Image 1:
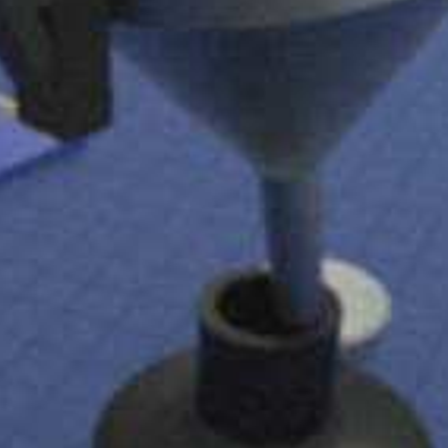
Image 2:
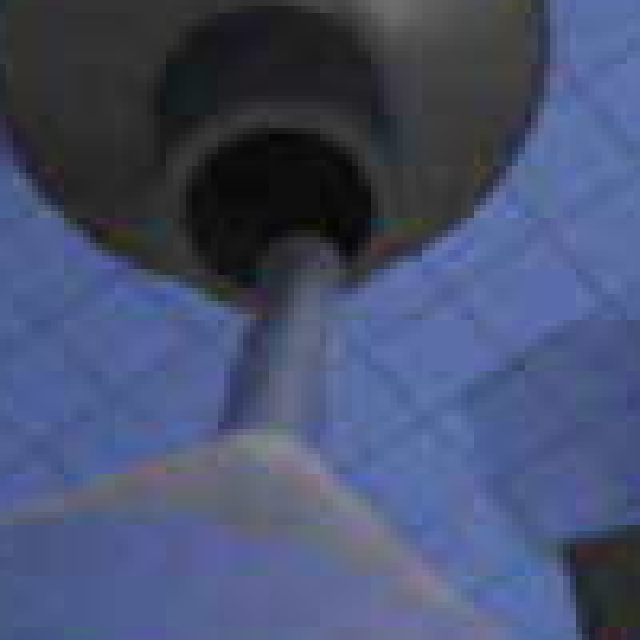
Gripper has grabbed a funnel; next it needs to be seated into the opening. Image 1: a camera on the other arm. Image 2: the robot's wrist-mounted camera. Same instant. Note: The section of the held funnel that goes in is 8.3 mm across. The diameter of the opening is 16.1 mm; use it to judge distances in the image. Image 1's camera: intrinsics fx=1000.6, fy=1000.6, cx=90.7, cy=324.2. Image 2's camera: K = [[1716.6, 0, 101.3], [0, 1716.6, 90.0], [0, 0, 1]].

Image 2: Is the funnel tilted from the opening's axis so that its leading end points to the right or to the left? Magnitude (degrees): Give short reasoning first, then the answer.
Leading end at (303, 267)
30 mm back along its center line: (253, 523)
If it were straight, that would be at (328, 513)
The difference has a component of 76.0 px to the left
At about 14.64 px/mm, that's 76.0 / 14.64 = 5.2 mm
Its rear end leans asin(5.2 / 30) = 10° that way, so its leading end points to the right
Answer: 10 degrees right
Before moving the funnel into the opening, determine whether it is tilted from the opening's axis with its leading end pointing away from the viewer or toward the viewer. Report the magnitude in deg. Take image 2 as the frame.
2 degrees toward
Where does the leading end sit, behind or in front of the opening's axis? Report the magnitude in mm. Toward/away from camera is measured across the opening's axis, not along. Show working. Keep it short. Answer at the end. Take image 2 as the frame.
Image 2: leading end at (303, 267), opening at (278, 211)
Image 1: leading end at (299, 309), opening at (269, 304)
Let g be the gap along the axis, d the offset away from image 2's camera, and s the offset to the right in image 2
s ≈ 1.6 mm
In image 2 it looks 4.7 mm out along the axis: 0.53 g + 0.85 d - 0.01 s = 4.7
In image 1 it looks -0.5 mm out along the axis: 0.82 g - 0.45 d + 0.34 s = -0.5
Solving: g = 1.3 mm, d = 4.7 mm
Answer: 4.7 mm behind
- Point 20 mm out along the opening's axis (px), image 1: (278, 182)
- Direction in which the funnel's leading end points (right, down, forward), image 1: [0.19, 0.73, 0.65]
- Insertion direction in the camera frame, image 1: [0.05, 0.81, 0.58]
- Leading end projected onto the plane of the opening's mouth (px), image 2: (302, 257)
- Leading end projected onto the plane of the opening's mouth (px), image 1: (298, 317)
